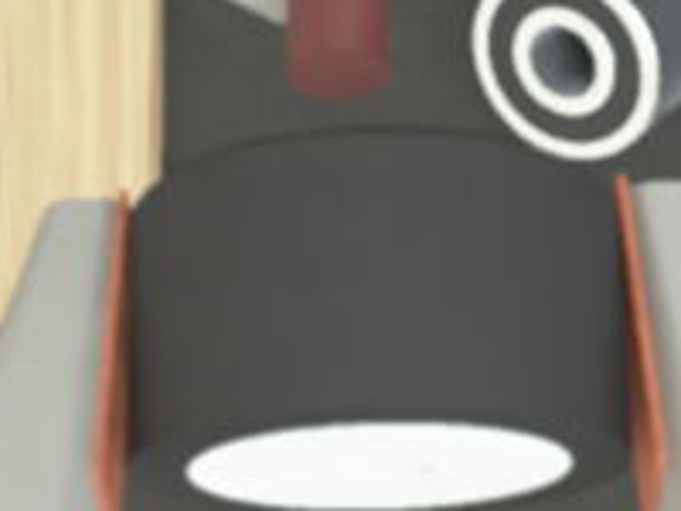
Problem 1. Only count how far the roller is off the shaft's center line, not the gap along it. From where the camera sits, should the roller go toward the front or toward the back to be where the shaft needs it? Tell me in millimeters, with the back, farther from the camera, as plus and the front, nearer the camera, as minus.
-2.7 mm
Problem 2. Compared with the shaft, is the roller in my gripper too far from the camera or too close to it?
It's too far from the camera.
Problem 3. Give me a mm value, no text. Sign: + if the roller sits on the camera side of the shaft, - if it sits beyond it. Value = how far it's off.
-2.7
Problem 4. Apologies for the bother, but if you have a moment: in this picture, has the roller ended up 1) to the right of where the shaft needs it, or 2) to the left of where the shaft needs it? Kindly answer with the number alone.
1
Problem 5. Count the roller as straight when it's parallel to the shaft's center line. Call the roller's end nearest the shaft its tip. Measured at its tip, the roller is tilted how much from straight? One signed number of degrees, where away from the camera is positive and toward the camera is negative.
-5°
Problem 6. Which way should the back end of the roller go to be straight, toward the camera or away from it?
Toward the camera, by 5°.
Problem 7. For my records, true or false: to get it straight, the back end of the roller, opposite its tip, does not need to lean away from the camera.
True
